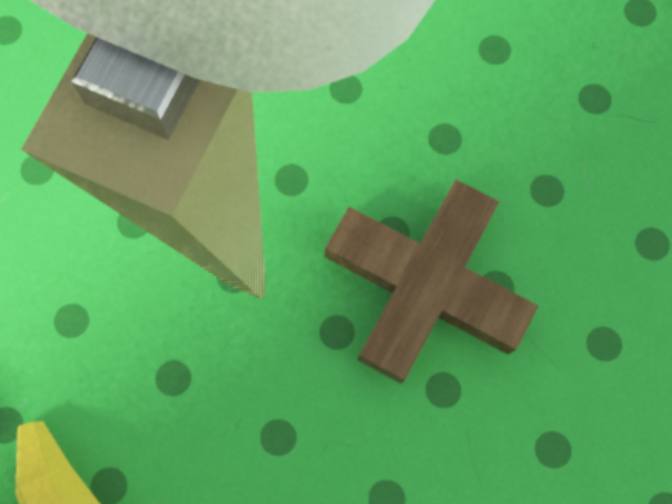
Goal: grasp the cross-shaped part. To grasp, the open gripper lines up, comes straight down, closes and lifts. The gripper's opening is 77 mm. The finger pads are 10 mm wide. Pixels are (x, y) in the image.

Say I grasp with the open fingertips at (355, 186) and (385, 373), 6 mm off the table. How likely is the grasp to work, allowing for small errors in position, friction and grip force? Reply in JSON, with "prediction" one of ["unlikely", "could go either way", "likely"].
{"prediction": "could go either way"}
